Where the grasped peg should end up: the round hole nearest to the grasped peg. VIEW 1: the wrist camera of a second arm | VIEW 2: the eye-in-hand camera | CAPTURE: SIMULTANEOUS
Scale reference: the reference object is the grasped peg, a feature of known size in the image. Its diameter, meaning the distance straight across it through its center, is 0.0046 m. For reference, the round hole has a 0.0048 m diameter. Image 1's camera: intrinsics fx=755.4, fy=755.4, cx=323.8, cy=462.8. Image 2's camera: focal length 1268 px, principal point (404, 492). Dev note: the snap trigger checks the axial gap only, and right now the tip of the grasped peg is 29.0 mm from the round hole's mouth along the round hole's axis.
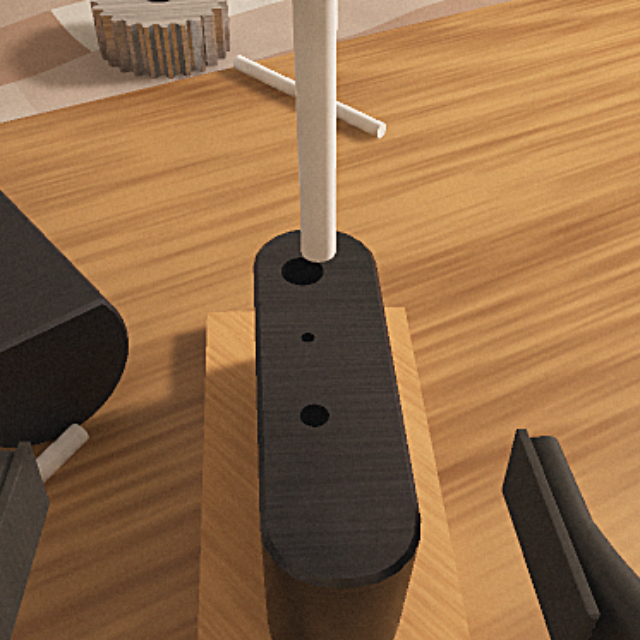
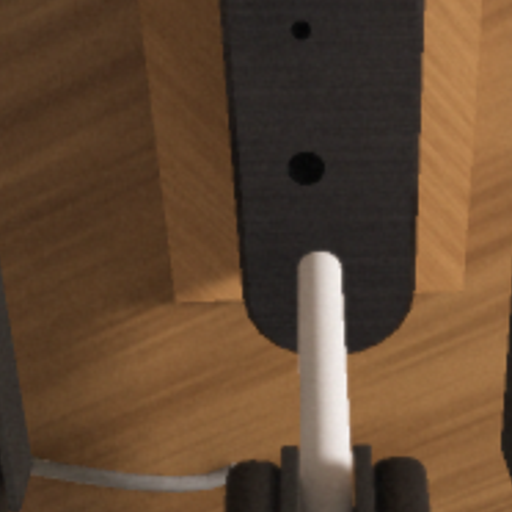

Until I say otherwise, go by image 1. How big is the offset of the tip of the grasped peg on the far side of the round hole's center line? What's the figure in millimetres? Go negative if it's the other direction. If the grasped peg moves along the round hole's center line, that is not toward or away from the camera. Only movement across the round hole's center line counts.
4
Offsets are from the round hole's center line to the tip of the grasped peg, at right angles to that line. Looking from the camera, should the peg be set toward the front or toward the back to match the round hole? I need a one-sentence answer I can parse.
It should be set toward the front.
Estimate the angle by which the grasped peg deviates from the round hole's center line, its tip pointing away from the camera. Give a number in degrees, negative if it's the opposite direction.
0
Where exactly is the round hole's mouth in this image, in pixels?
(314, 415)
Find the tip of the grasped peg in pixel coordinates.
(318, 251)
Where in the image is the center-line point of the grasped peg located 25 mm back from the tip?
(315, 61)
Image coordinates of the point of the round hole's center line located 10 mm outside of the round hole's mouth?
(315, 372)
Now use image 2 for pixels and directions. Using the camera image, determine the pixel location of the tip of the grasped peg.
(319, 269)
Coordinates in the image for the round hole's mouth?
(306, 168)
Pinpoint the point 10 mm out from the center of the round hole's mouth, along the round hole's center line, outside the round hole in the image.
(309, 211)
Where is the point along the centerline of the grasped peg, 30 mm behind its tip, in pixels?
(325, 458)
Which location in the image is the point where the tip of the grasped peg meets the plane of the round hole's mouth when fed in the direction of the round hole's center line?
(307, 136)
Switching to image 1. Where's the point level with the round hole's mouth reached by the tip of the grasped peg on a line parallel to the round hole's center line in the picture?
(314, 395)
